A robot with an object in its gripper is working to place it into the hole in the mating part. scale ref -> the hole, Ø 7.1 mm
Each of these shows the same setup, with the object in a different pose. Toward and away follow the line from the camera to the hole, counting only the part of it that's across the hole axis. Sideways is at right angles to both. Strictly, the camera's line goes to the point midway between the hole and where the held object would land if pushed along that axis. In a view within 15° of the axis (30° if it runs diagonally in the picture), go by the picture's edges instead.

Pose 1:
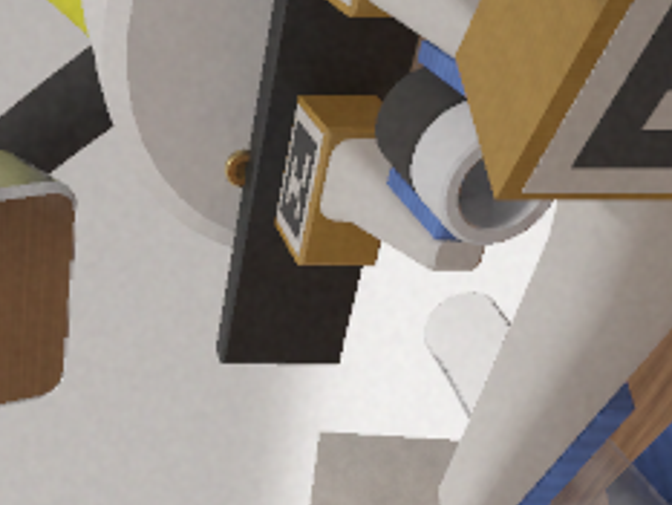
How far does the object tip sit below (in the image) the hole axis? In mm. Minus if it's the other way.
12.0
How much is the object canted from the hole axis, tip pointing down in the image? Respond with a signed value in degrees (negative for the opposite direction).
-4
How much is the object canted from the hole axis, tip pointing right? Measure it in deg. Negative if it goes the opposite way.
-2
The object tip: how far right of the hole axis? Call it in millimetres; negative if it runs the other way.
-0.5
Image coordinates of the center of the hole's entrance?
x=502, y=189

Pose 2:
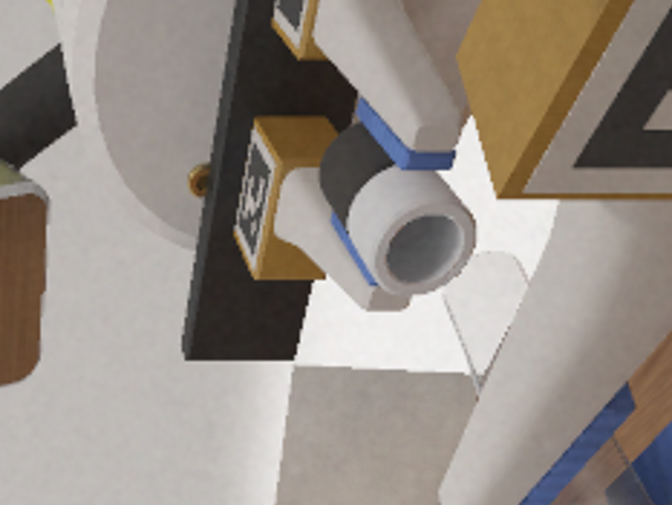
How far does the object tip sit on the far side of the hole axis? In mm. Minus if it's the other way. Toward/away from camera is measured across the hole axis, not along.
-0.9
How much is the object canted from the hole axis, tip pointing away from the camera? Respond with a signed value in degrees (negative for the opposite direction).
-7
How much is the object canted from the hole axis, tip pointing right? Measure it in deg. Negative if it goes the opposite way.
7
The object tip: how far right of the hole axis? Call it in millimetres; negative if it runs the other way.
2.2
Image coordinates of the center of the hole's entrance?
x=424, y=250

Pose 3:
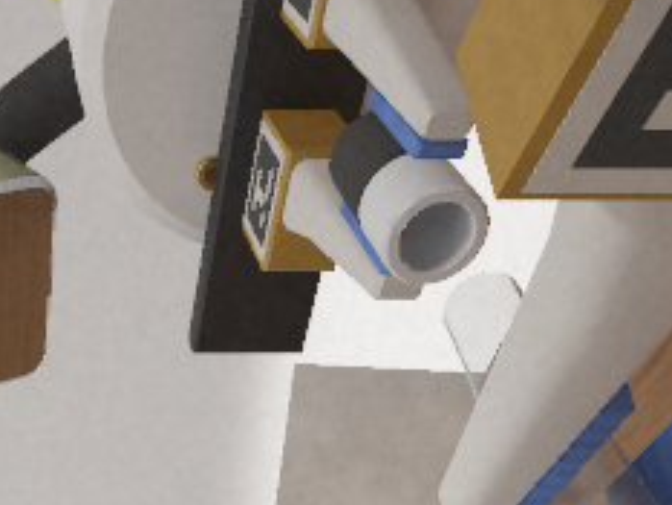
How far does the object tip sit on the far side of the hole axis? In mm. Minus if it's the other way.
1.2
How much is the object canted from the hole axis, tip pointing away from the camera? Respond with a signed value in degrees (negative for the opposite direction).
-2
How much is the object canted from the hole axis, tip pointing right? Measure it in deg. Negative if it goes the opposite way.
5
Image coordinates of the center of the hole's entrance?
x=436, y=238

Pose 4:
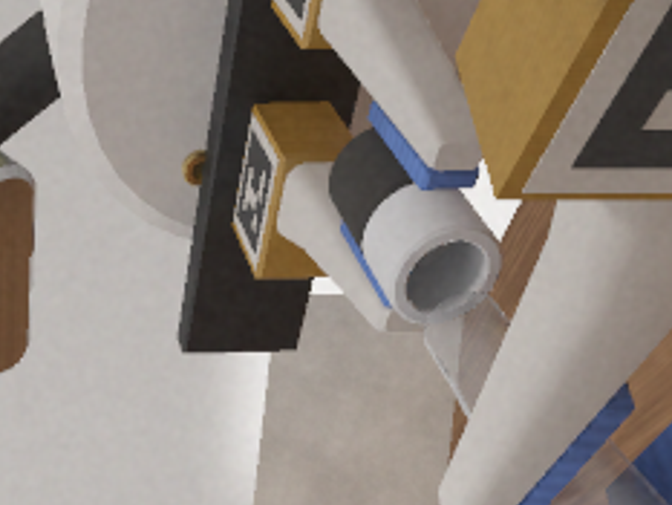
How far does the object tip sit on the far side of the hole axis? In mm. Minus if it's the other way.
3.5
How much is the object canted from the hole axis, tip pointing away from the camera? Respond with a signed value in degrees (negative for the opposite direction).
4
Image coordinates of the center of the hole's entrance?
x=446, y=278

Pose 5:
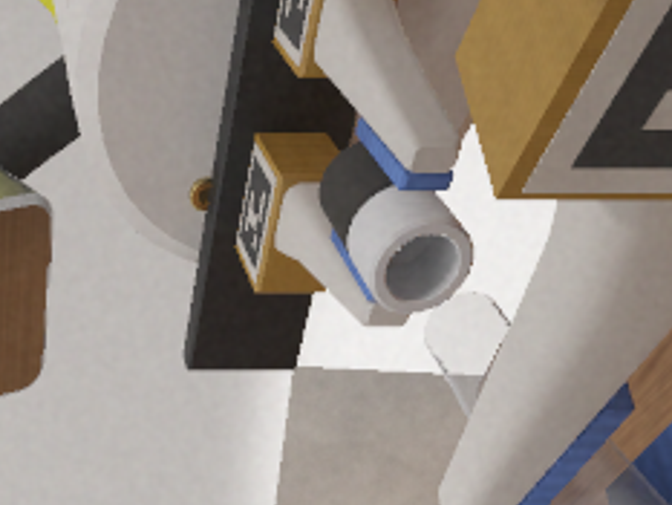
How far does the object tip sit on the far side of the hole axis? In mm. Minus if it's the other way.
0.0
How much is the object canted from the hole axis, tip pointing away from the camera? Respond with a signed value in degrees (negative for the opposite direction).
0
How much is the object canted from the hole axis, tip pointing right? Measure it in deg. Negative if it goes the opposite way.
0
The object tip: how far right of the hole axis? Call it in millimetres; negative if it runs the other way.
0.0
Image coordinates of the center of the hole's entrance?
x=422, y=269

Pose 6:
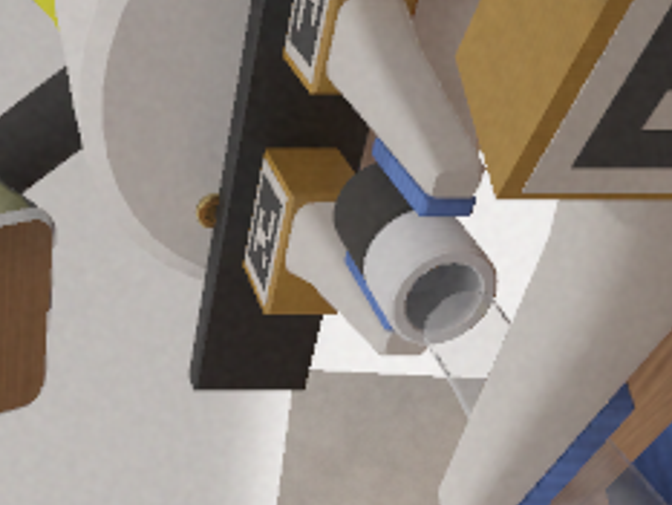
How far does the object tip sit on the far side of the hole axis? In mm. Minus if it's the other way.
0.0
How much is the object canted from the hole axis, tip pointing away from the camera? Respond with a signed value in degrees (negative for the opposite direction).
0
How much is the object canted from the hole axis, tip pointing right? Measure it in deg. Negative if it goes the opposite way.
0
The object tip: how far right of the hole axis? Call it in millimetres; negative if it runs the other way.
0.0
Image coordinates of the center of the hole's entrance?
x=443, y=299

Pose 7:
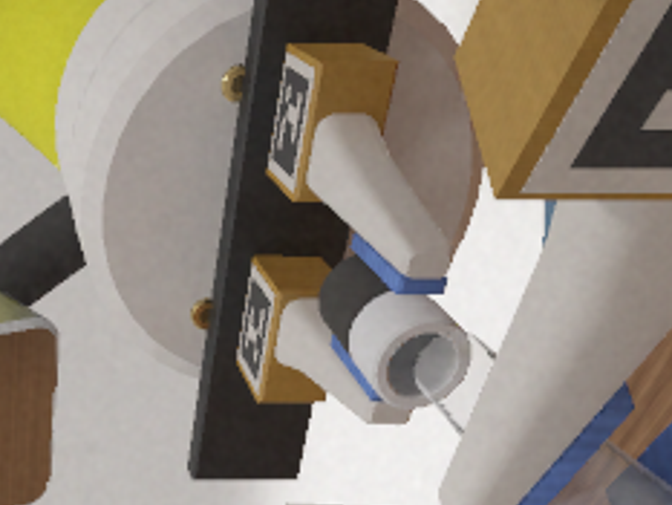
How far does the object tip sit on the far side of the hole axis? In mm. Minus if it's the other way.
-4.0
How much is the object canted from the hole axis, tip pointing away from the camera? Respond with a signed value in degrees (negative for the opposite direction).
2
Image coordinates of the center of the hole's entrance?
x=422, y=366

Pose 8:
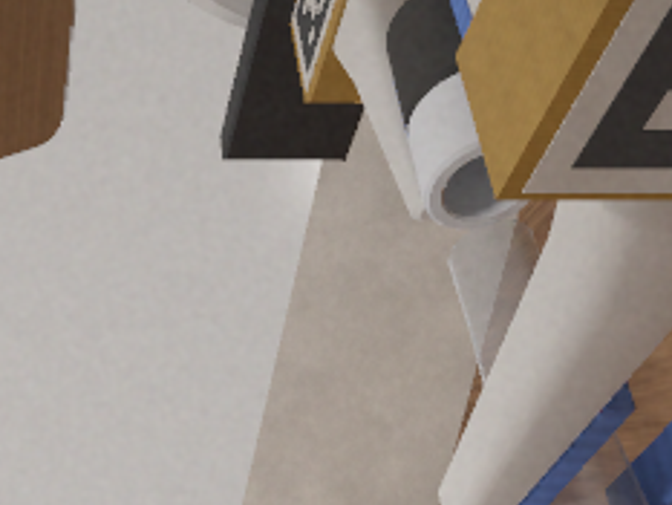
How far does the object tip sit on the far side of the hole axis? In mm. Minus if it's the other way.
0.7
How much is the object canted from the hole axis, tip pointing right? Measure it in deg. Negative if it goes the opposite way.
-2
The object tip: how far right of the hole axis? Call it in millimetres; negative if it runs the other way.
-1.0
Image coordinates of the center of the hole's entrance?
x=486, y=186
